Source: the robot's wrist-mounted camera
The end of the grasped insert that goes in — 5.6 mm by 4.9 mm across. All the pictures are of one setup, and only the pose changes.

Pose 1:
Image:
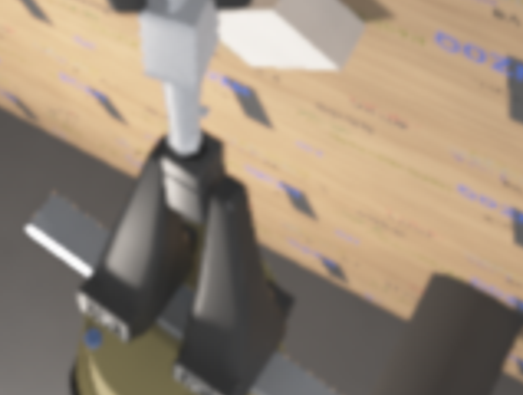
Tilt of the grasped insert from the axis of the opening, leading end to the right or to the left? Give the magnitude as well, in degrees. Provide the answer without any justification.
1.9° left
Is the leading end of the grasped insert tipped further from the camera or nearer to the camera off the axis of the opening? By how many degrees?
1.6° further
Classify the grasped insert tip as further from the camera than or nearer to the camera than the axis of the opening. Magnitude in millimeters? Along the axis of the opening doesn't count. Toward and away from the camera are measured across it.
3.6 mm nearer

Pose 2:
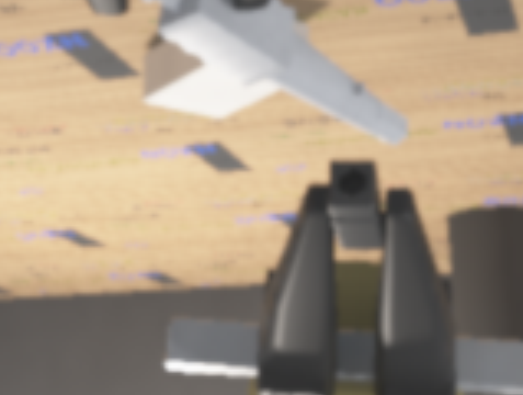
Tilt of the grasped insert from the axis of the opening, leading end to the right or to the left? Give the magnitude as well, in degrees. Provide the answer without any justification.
32.3° right
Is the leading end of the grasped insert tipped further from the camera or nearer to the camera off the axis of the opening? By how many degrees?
7.6° nearer
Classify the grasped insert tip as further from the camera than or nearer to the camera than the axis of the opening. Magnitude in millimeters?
2.0 mm nearer

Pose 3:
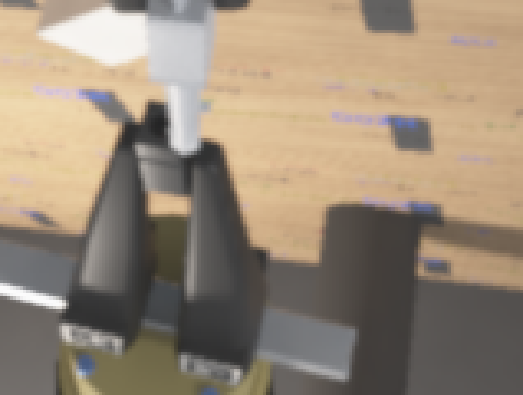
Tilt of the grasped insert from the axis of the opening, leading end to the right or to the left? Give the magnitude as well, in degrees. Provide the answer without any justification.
2.8° left
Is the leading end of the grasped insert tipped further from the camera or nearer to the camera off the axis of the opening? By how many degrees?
1.3° further
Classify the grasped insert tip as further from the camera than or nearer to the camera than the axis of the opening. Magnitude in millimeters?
6.0 mm nearer

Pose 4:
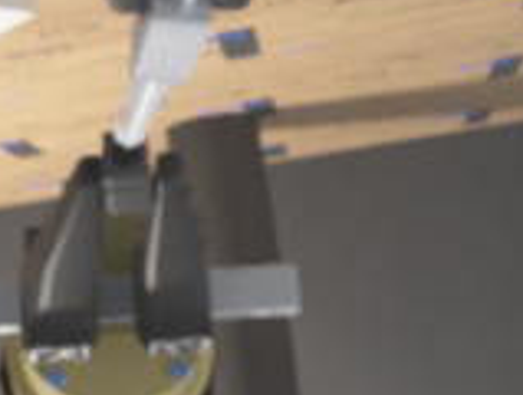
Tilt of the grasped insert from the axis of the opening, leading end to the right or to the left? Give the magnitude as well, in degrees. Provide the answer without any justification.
11.9° left
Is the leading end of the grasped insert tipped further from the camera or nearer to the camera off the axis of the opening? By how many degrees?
0.8° nearer

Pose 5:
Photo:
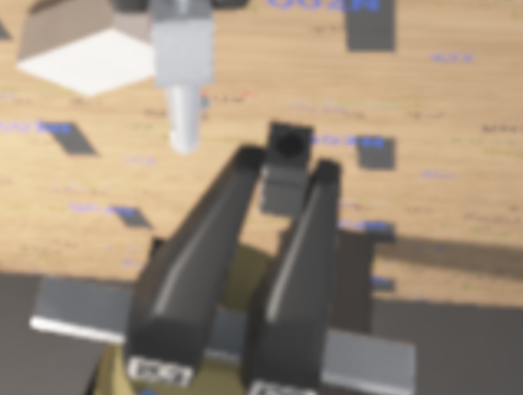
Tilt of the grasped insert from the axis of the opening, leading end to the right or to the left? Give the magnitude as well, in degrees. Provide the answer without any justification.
0.4° right
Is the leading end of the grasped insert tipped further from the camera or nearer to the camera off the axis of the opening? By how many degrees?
2.3° further
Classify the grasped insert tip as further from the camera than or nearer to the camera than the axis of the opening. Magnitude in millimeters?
2.8 mm nearer

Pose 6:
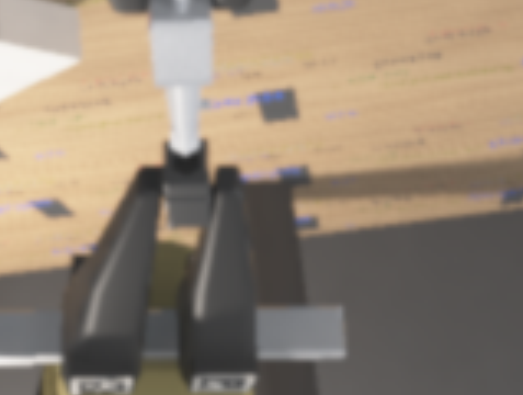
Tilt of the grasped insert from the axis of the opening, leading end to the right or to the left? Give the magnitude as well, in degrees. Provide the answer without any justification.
0.0°
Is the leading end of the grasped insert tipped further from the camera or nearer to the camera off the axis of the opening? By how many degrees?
0.0°
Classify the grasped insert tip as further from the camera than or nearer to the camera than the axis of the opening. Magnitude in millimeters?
0.0 mm

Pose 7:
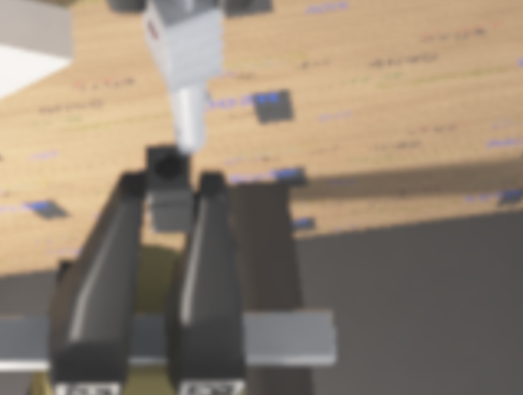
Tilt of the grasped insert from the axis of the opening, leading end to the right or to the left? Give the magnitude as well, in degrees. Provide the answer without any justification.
1.2° right
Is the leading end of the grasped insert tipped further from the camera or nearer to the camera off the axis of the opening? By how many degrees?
0.2° nearer
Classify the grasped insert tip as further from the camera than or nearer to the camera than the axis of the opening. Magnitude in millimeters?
1.7 mm further
